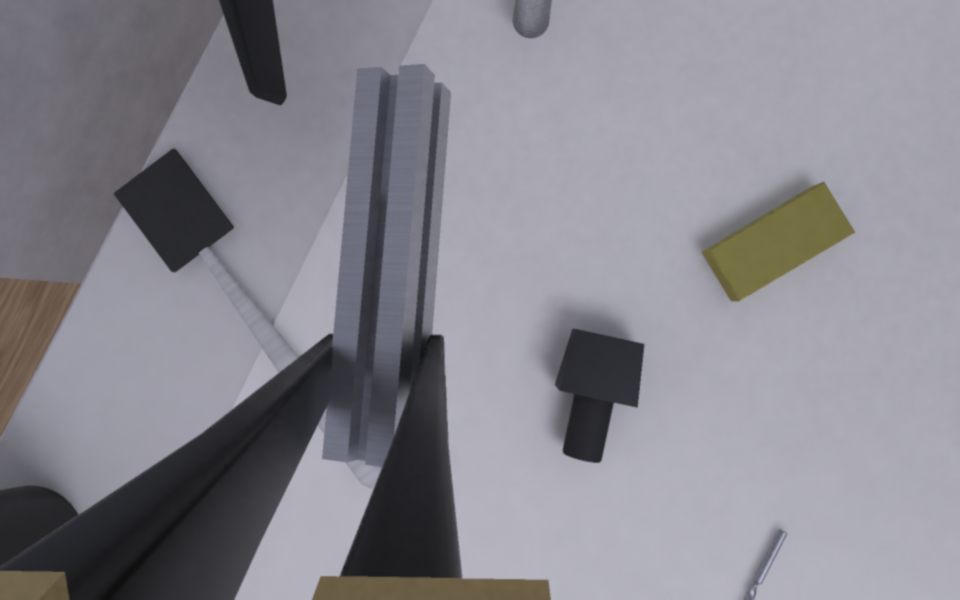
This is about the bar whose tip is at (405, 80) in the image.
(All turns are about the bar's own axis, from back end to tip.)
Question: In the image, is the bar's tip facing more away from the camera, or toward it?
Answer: away
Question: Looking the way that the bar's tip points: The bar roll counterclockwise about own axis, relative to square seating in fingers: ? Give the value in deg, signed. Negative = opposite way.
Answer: +18
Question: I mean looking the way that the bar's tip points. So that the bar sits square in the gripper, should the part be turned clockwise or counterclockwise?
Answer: clockwise
